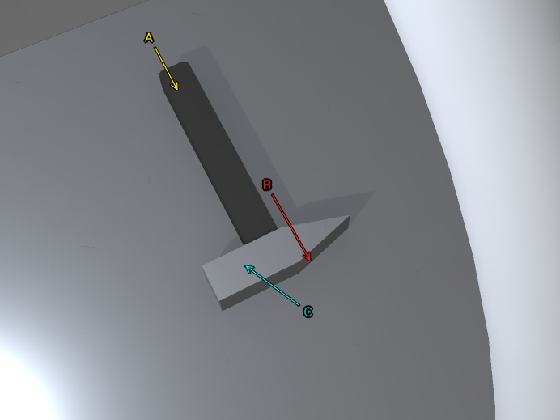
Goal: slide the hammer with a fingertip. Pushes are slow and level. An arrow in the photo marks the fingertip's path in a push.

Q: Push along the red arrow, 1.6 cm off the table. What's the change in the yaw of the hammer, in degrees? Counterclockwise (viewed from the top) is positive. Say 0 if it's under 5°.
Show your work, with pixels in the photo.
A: The push goes from (272, 194) to (309, 259).
In the photo, it goes mostly down.
The center of mass is at (263, 251).
The push's line passes right of the center of mass.
Pushing down, right of the center of mass, turns it clockwise.
Answer: -33
